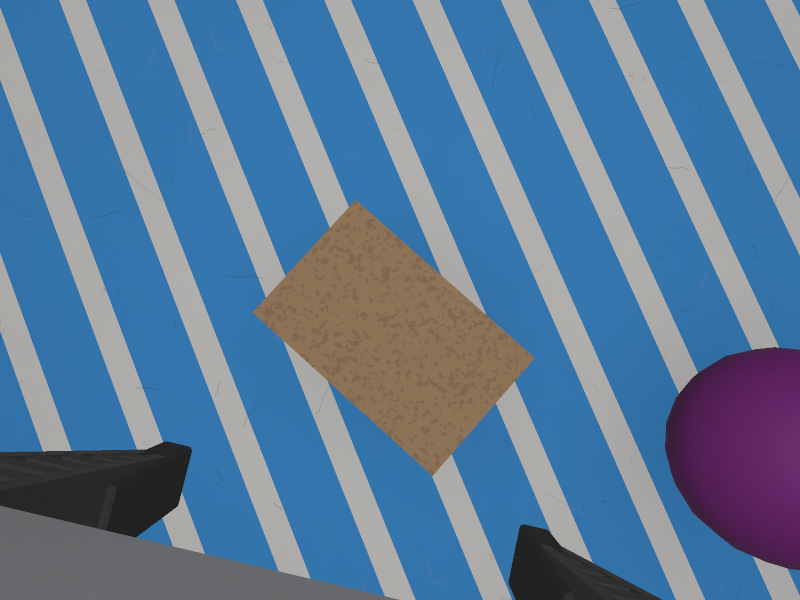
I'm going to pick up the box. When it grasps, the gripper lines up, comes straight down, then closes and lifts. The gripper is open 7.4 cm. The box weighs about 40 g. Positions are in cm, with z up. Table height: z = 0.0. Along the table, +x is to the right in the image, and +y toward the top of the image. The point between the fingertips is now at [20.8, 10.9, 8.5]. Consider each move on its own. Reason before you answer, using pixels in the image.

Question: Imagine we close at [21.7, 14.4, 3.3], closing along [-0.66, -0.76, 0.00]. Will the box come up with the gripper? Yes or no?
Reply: Open fingertips: [315, 438] and [466, 264]
Their height above the table: 3.3 cm
Way in: clear.
The fingers overlap it by 1.7 cm from their tips.
Width at the pads: 4.4 cm
Once gripped, the pads press on it head-on.
Weight: about 40 g
Center of mass: [394, 336], 0.3 cm horizontally from the middle of where it's gripped
The pads can hold that.
Answer: Yes

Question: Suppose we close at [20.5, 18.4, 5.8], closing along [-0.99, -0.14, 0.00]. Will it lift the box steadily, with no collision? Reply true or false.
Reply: Open fingertips: [218, 227] and [477, 191]
Their height above the table: 5.8 cm
Way in: clear.
Between the pads: nothing. They close 0.7 cm short of it.
Answer: false

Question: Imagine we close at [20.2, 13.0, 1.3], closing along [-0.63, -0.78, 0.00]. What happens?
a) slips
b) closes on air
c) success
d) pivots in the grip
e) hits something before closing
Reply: Open fingertips: [283, 470] and [413, 308]
Their height above the table: 1.3 cm
Way in: a finger hits the box at [446, 297].
Answer: e

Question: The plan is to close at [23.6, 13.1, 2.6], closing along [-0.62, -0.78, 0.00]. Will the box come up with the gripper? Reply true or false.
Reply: Open fingertips: [380, 476] and [515, 301]
Their height above the table: 2.6 cm
Way in: clear.
The fingers overlap it by 2.5 cm from their tips.
Width at the pads: 4.5 cm
Once gripped, the pads press on it head-on.
Weight: about 40 g
Center of mass: [394, 336], 2.5 cm horizontally from the middle of where it's gripped
The pads can hold that.
Answer: true

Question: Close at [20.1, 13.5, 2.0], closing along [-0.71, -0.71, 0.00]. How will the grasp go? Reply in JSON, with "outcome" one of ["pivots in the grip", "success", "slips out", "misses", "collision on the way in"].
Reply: Open fingertips: [269, 453] and [422, 301]
Their height above the table: 2.0 cm
Way in: a finger hits the box at [456, 293].
Answer: {"outcome": "collision on the way in"}
